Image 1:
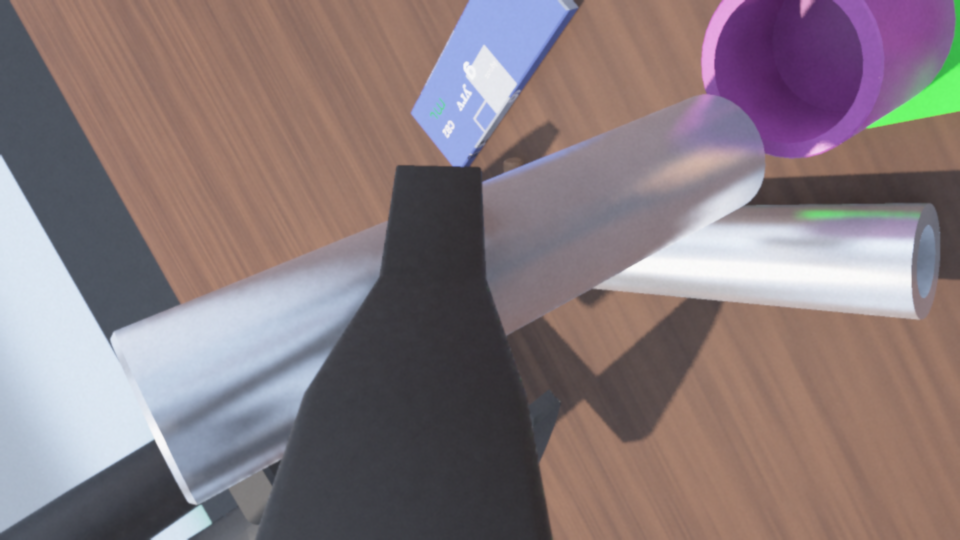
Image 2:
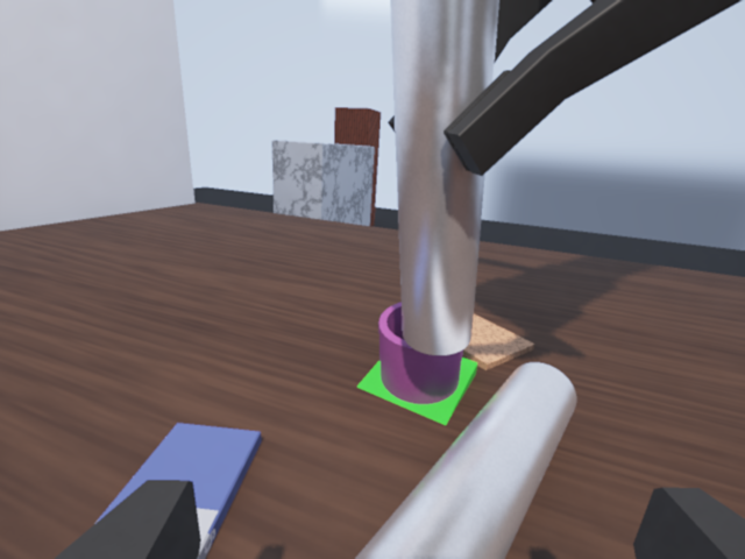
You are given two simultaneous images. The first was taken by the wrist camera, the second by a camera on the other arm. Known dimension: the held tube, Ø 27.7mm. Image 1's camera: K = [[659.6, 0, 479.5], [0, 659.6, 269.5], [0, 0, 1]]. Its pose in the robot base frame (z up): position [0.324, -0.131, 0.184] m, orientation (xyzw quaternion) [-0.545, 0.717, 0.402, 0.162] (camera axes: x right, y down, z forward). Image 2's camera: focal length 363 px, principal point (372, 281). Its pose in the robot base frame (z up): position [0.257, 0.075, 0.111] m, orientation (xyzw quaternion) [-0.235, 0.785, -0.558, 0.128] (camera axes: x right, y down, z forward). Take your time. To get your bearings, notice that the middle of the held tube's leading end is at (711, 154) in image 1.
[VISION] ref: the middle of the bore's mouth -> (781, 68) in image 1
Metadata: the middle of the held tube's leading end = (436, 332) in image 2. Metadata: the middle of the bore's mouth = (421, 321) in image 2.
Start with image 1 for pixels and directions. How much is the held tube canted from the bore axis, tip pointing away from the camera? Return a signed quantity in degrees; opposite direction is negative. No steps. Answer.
-2
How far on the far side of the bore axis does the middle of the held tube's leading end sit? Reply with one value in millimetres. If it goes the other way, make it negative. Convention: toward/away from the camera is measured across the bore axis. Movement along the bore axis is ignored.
19
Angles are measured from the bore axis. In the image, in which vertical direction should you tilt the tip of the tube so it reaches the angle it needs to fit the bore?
Up
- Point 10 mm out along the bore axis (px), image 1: (755, 80)
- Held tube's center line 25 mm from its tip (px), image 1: (635, 190)
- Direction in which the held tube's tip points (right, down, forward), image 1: [0.80, -0.39, 0.45]
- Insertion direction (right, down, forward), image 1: [0.77, -0.41, 0.49]
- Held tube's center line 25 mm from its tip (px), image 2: (437, 278)
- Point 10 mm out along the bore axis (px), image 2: (422, 303)
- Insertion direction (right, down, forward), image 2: [0.03, 0.88, 0.48]
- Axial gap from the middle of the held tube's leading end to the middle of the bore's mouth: 9 mm
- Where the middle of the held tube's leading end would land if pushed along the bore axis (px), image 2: (435, 350)
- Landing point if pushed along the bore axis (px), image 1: (734, 142)
